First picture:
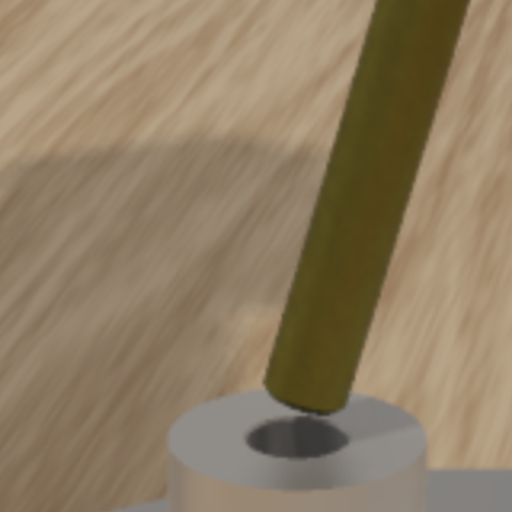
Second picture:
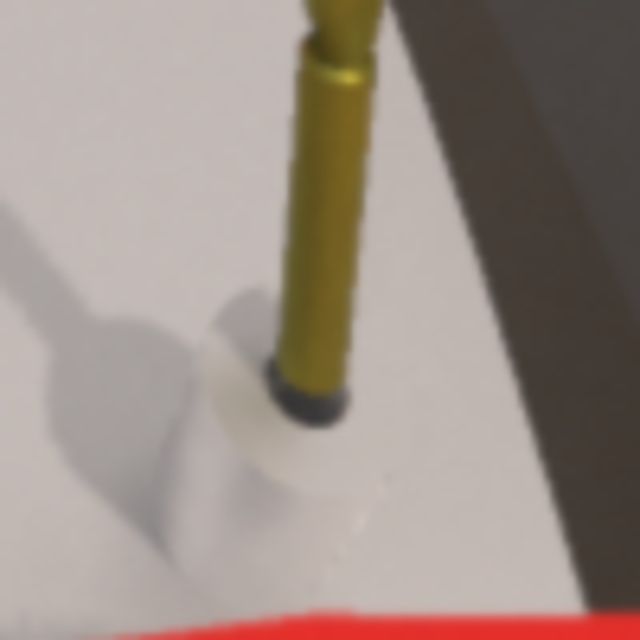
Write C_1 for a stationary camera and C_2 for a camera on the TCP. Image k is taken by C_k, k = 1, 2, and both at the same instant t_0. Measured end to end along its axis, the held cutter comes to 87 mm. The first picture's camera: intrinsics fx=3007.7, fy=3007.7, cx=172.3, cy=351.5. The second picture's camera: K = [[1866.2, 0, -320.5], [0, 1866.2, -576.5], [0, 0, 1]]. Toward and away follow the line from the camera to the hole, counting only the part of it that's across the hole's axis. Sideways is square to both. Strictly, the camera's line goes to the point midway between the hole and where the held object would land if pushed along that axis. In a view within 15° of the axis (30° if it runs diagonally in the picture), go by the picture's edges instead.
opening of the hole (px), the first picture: (297, 437)
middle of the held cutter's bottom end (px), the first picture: (302, 401)
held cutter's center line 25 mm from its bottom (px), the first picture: (398, 83)
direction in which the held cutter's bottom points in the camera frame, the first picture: [-0.26, 0.92, 0.29]
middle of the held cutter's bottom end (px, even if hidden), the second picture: (311, 368)
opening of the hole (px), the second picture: (307, 385)
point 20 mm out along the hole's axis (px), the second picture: (357, 288)
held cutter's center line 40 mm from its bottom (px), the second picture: (339, 38)
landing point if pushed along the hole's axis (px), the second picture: (304, 380)
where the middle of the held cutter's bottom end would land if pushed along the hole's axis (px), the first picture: (302, 436)

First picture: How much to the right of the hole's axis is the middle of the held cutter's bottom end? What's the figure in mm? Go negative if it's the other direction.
0.4

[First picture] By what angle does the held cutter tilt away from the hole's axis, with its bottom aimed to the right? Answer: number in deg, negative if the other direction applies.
-16

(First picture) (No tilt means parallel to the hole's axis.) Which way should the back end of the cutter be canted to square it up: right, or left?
It should be canted left.

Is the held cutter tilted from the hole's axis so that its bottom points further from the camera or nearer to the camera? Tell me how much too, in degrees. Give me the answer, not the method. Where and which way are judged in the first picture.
nearer, 5°

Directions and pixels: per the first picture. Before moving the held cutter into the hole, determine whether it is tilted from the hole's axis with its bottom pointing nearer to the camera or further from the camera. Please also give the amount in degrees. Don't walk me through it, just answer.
nearer, 5°

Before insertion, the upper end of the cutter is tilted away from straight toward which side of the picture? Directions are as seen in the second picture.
Left

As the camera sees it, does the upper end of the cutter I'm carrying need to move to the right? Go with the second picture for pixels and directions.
Yes
